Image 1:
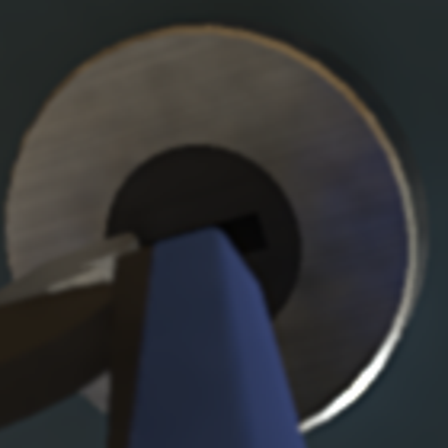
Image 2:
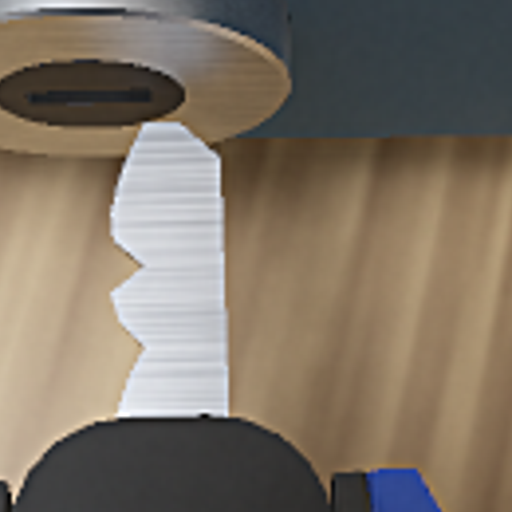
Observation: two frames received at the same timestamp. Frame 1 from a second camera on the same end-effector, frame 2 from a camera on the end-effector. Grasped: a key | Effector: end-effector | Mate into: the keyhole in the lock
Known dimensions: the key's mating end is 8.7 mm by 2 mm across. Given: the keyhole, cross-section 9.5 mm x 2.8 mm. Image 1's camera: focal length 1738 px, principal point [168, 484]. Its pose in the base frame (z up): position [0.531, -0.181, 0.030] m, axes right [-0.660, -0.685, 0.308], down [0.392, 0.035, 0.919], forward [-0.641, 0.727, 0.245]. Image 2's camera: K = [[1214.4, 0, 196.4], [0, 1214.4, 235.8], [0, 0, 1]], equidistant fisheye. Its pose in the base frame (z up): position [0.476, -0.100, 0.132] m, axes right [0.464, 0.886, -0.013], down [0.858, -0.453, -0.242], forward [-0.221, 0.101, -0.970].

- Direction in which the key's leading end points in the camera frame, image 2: [-0.03, -0.97, 0.24]
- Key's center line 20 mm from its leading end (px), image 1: [13, 321]
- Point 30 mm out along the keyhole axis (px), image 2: [86, 498]
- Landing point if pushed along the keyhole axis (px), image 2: [161, 102]
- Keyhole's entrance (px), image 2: [88, 96]
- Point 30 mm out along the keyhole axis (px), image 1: [62, 359]
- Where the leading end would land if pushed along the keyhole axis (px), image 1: [126, 245]
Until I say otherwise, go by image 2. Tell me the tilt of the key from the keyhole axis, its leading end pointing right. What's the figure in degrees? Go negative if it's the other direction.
-1
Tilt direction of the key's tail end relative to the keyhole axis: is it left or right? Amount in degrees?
Right, 1°
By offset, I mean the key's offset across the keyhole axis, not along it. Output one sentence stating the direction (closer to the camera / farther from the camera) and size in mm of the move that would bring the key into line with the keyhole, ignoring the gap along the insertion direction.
Move it 1.2 mm closer to the camera.
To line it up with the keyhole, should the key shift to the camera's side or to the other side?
the camera's side
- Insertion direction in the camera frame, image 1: [0.28, -0.33, 0.90]
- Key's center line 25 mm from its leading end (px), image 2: [169, 456]
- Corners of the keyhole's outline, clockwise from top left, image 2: [24, 91], [150, 88], [152, 101], [29, 104]
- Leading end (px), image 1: [117, 250]
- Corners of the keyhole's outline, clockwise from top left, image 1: [136, 245], [257, 210], [269, 248], [147, 281]
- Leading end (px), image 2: [161, 126]
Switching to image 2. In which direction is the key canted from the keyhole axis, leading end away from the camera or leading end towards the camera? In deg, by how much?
0°
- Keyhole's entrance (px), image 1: [201, 246]
